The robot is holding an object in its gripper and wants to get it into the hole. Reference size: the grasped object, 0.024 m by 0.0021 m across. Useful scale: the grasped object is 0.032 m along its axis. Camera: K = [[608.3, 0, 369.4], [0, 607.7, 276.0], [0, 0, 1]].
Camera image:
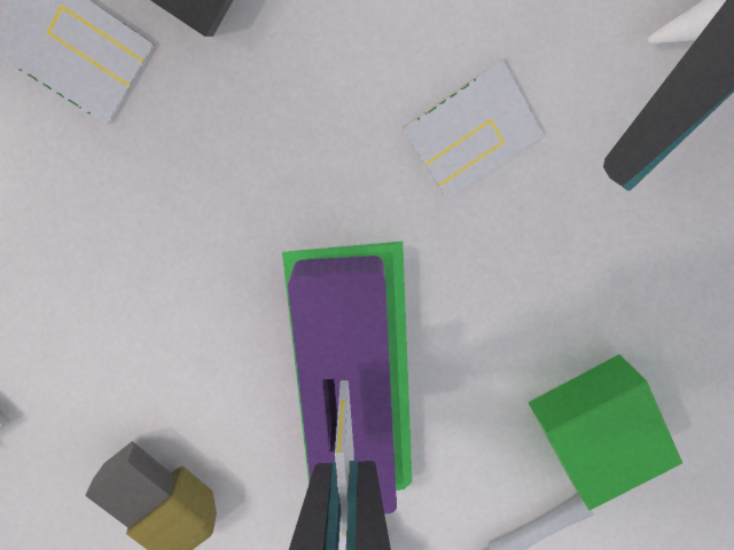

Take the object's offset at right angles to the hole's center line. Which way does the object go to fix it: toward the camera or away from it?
Away from the camera, 6 mm.
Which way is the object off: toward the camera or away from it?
Toward the camera, 6 mm.
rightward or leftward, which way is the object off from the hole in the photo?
rightward
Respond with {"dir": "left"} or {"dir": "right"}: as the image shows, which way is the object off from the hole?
{"dir": "right"}
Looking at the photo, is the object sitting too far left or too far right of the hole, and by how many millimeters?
Too far right, 4 mm
